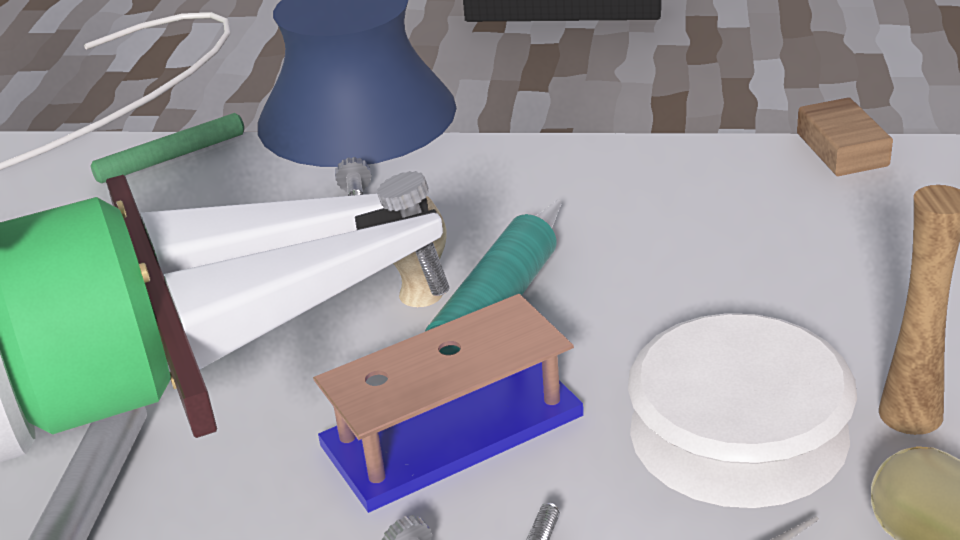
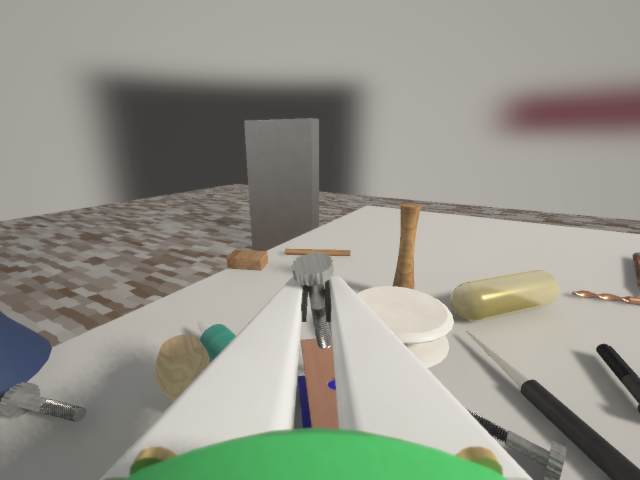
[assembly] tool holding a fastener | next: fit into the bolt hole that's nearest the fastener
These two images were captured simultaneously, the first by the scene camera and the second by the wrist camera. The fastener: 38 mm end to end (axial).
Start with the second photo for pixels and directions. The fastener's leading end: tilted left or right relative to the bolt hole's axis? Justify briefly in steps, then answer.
Leading end at [324, 343]
30 mm back along its center line: [314, 281]
If it were straight, that would be at [325, 273]
The difference has a component of 9.6 px left
At about 2.77 px/mm, that's 9.6 / 2.77 = 3.5 mm
Its back end leans asin(3.5 / 30) = 7° that way, so its leading end points right
So: Right
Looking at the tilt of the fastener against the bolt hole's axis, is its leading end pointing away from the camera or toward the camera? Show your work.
Leading end at [324, 343]
30 mm back along its center line: [314, 281]
If it were straight, that would be at [325, 273]
The difference has a component of 6.4 px toward the camera
At about 1.16 px/mm, that's 6.4 / 1.16 = 5.5 mm
Its back end leans asin(5.5 / 30) = 11° that way, so its leading end points away from the camera
So: Away
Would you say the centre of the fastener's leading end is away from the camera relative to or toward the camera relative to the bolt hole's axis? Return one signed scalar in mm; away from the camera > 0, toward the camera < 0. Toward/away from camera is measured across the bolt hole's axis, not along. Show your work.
The second photo: leading end at [324, 343], bolt hole at [335, 383]
The first photo: leading end at [440, 290], bolt hole at [449, 348]
Let g be the gap along the axis, d the offset away from the second photo's camera, and s the offset to the right in the second photo
s ≈ -4.7 mm
In the second photo it looks 14.1 mm out along the axis: 0.75 g + 0.67 d + 0.01 s = 14.1
In the first photo it looks -0.6 mm across the axis (right is positive): 0.97 d + 0.24 s = -0.6
Solving: g = 18.4 mm, d = 0.5 mm
So: 0.5
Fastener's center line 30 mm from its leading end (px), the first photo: [409, 207]
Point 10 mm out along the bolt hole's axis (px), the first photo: [446, 322]
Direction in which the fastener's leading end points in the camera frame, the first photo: [0.29, 0.81, 0.52]
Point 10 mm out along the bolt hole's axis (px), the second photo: [336, 363]
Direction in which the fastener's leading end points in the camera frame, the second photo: [0.13, 0.88, 0.46]
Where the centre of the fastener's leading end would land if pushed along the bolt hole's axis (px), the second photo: [324, 382]
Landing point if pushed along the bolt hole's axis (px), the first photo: [446, 338]
